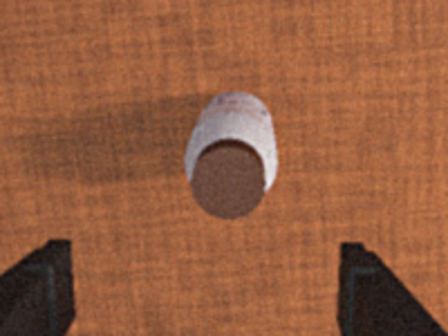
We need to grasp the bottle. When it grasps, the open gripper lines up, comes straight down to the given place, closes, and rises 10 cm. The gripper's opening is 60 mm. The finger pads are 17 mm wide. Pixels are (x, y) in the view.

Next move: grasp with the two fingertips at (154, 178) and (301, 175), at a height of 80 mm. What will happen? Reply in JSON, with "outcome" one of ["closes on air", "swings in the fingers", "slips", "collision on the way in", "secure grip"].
{"outcome": "secure grip"}
